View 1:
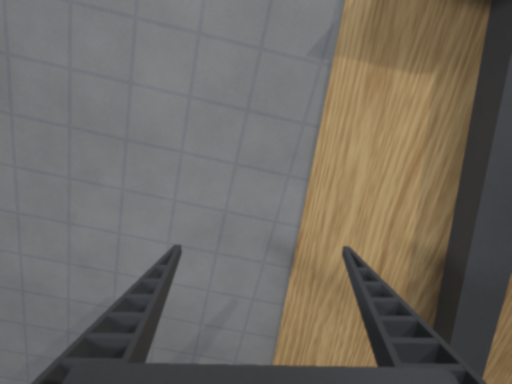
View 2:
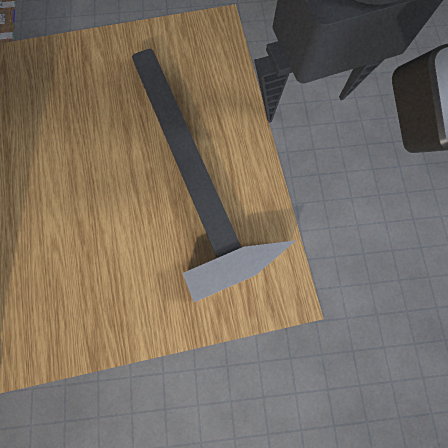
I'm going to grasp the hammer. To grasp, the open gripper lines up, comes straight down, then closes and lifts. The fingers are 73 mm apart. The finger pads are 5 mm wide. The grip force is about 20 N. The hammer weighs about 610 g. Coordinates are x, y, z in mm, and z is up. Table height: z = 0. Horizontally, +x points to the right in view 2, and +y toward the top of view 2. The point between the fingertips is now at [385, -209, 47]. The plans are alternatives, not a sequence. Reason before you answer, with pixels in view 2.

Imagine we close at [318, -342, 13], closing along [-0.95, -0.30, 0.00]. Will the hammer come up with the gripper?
Open fingertips: [201, 260] and [271, 238]
Their height above the table: 13 mm
Way in: clear.
The fingers overlap it by 15 mm from their tips.
Width at the pads: 25 mm
Once gripped, the pads press on it head-on.
Weight: about 610 g
Center of mass: [225, 252], 10 mm horizontally from the middle of where it's gripped
The pads can hold that.
Answer: Yes.

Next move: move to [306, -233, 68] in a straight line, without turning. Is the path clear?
Path of the gripper's tip: [305, 109] to [224, 117]
Height above the table: 47 mm to 68 mm
Nothing is in the way.
Answer: Yes.

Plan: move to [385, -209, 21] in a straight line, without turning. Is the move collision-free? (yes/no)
Path of the gripper's tip: [305, 109] to [299, 123]
Height above the table: 47 mm to 21 mm
Nothing is in the way.
Answer: yes
